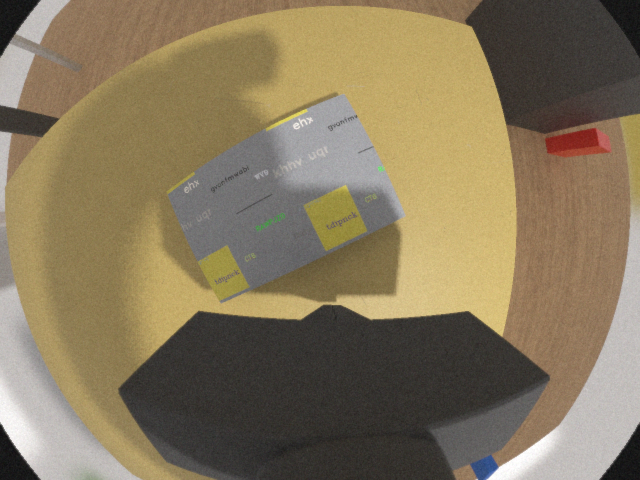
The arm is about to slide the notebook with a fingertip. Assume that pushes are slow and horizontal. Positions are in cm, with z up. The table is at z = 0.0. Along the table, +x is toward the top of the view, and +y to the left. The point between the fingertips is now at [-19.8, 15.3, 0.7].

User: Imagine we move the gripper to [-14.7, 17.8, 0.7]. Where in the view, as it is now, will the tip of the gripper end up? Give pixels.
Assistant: [293, 234]

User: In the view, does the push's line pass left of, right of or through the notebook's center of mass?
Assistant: Through it

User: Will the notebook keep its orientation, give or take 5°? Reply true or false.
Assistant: true

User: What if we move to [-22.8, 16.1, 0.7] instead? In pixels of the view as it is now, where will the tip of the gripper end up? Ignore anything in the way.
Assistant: [320, 344]

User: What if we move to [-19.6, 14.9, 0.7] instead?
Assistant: [338, 305]

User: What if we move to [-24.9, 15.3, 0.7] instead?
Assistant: [330, 364]
